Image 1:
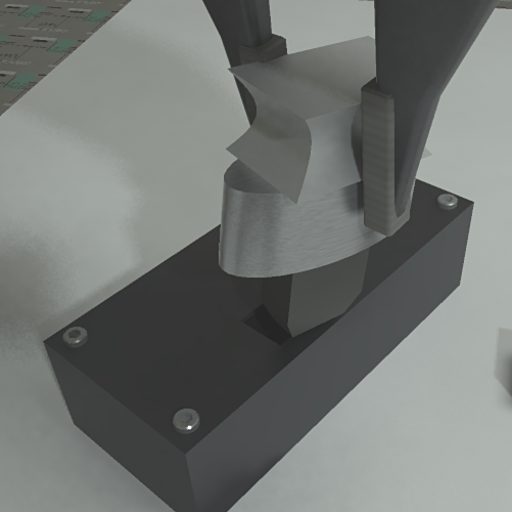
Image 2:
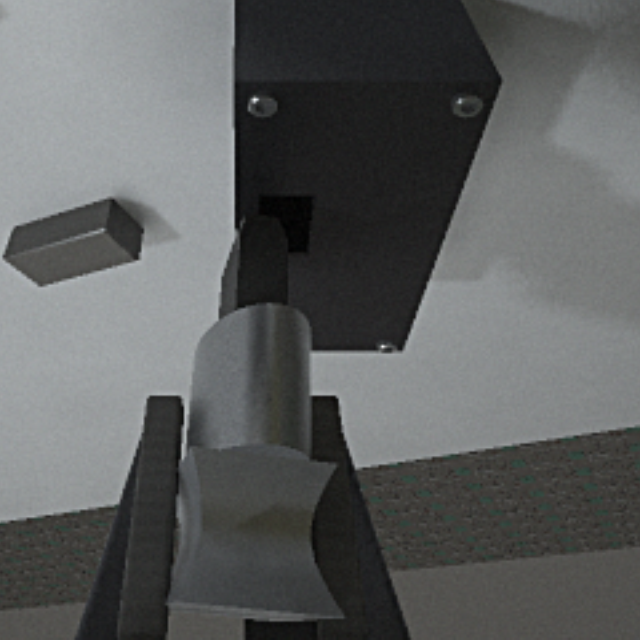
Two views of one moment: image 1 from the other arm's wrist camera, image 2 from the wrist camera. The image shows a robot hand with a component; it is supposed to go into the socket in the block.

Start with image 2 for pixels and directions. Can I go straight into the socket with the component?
Not yet. Tilt the component's back end 4° to the right and 5° nearer to the camera, pivoting on its leading end. Roll it 12° anticlockwise, as seen from its back end. Shift the component 7 mm to the right and 3 mm further from the camera. Then slide it straight in.

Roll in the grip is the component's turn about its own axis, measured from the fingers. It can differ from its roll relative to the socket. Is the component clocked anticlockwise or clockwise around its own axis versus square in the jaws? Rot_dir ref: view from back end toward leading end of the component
clockwise
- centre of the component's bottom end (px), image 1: [309, 316]
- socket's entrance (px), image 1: [293, 305]
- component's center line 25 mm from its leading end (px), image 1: [320, 227]
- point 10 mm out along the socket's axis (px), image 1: [292, 273]
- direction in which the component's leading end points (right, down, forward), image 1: [-0.07, 0.76, 0.65]
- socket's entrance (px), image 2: [285, 227]
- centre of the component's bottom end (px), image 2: [254, 231]
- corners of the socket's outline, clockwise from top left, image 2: [261, 196], [314, 196], [307, 254], [259, 254]
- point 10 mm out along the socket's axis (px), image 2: [288, 268]
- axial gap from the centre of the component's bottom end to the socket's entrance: 3 mm
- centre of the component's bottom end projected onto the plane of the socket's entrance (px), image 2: [254, 220]
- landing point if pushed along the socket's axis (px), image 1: [309, 324]

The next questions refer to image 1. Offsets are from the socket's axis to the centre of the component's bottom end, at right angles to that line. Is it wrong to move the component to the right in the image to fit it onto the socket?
Yes

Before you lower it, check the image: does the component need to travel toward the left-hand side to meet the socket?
Yes
